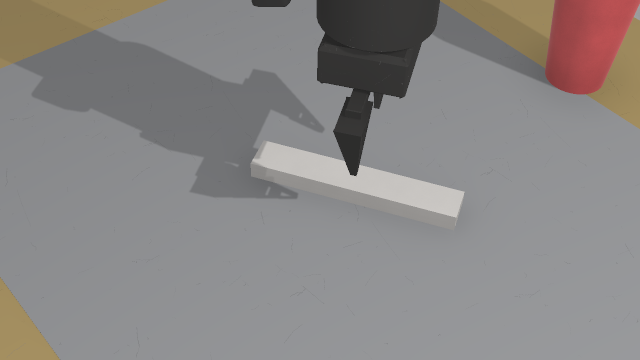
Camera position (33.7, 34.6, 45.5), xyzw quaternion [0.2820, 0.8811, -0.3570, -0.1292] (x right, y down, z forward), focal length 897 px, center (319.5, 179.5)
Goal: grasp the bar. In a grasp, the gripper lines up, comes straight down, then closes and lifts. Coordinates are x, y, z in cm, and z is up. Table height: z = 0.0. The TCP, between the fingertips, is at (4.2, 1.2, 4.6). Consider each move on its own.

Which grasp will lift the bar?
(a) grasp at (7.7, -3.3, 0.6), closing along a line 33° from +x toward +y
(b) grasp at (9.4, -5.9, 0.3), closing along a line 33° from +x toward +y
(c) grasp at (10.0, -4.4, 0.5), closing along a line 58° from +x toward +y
(a)

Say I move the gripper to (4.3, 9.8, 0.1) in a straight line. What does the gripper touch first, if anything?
The bar

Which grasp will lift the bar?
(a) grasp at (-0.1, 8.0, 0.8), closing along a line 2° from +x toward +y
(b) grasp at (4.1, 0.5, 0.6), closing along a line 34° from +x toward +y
(b)

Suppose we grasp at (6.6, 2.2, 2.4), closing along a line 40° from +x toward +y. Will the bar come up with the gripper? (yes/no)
no

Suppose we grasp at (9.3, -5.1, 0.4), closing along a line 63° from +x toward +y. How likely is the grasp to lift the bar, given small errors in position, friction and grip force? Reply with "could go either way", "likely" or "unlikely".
unlikely

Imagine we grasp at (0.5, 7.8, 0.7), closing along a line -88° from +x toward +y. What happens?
A finger catches its edge, and pushes it aside.
